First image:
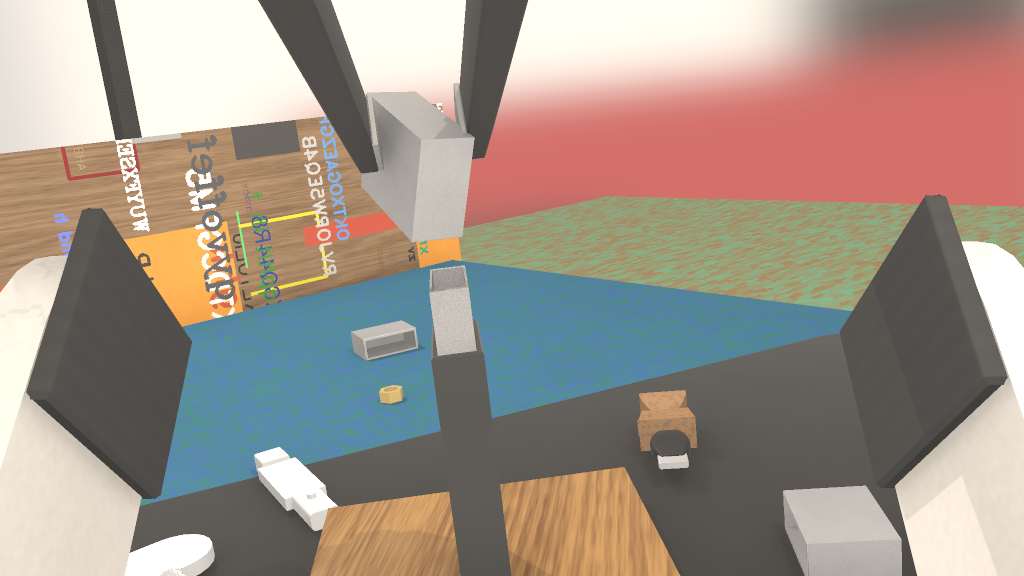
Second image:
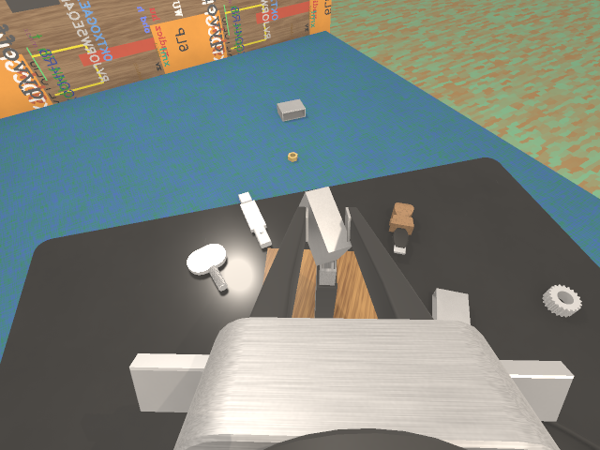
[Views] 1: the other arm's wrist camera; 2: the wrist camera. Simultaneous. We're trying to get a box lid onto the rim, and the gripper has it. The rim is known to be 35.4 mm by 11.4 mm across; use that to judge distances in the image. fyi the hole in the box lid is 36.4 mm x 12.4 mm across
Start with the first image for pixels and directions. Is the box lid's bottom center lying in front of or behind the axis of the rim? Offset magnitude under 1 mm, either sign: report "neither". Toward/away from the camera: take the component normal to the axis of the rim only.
In front
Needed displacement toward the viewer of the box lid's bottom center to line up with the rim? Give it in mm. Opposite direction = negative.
-3
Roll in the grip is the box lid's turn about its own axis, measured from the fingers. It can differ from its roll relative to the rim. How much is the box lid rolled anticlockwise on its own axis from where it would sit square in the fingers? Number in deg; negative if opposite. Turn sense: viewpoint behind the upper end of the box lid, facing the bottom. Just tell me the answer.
21
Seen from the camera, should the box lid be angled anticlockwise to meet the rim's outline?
No
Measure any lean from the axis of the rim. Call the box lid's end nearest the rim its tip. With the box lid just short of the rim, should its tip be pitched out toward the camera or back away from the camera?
Out toward the camera
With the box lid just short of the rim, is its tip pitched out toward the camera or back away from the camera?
Back away from the camera
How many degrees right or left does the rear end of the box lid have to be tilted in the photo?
12° left.
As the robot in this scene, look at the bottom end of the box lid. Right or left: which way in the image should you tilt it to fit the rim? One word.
right
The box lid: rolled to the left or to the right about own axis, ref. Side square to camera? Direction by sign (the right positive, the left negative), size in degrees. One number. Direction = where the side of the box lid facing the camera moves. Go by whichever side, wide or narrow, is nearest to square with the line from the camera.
25
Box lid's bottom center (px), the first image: (409, 211)
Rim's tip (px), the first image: (448, 277)
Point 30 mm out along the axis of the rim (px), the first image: (435, 180)
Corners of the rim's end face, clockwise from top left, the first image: (430, 269), (464, 265), (468, 287), (429, 292)
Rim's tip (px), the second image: (328, 250)
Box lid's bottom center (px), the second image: (316, 235)
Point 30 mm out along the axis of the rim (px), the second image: (330, 224)
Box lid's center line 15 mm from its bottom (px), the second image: (322, 227)
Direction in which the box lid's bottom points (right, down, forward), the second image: [-0.19, 0.36, 0.91]
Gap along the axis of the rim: 22 mm
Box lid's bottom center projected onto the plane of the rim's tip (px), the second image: (316, 254)
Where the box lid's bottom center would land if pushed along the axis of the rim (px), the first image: (419, 283)
